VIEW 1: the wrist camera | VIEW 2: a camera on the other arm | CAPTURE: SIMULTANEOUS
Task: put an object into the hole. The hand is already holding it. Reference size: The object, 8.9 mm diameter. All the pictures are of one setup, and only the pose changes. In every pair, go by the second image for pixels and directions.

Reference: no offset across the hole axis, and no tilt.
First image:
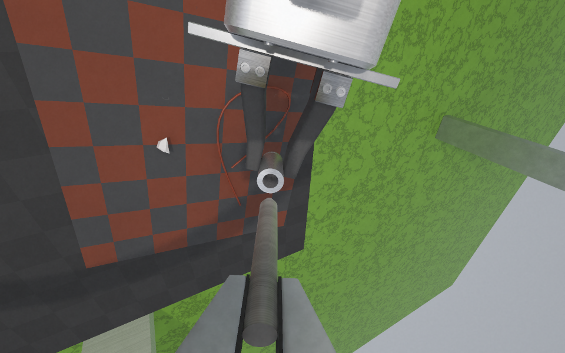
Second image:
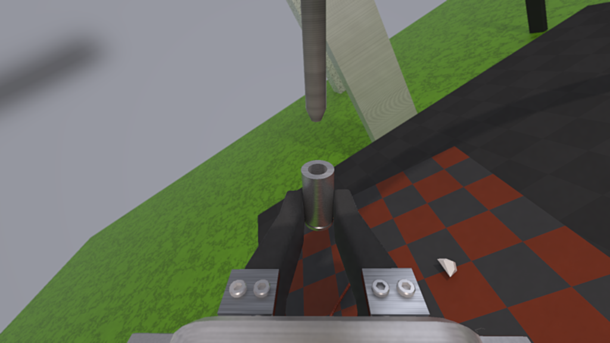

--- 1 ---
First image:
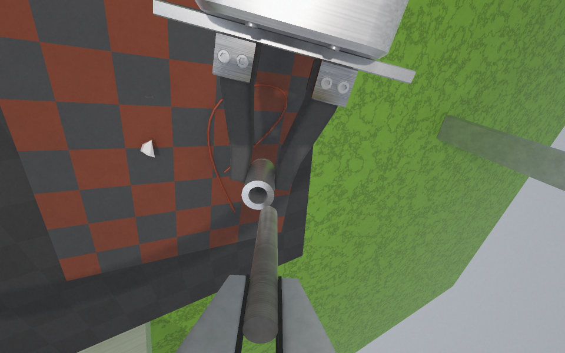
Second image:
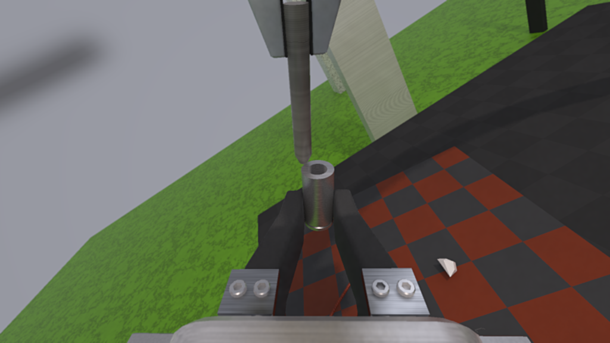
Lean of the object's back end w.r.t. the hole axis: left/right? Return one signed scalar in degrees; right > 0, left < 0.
+1
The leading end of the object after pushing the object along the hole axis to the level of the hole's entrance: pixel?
[303, 162]

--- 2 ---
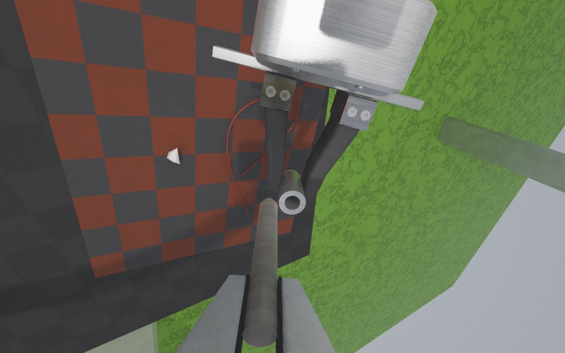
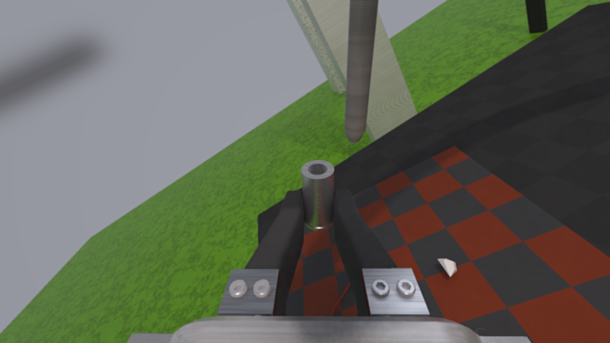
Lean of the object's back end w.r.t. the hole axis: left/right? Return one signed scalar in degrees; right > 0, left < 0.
0
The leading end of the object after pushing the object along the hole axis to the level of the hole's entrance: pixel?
[351, 178]

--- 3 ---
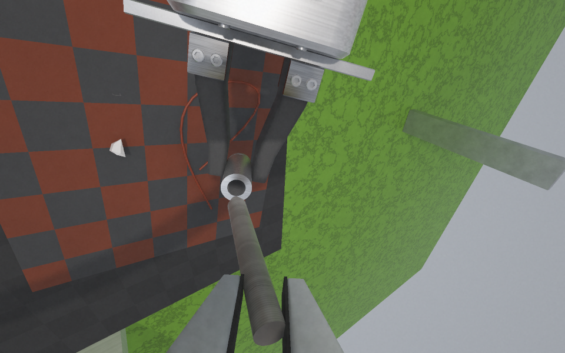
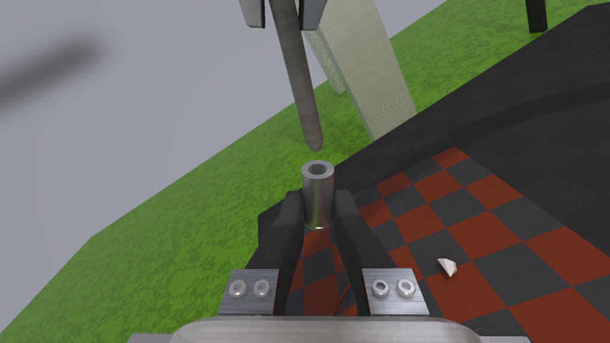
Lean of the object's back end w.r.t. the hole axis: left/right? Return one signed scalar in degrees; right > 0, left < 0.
-10
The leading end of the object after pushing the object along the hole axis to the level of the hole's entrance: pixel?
[316, 166]
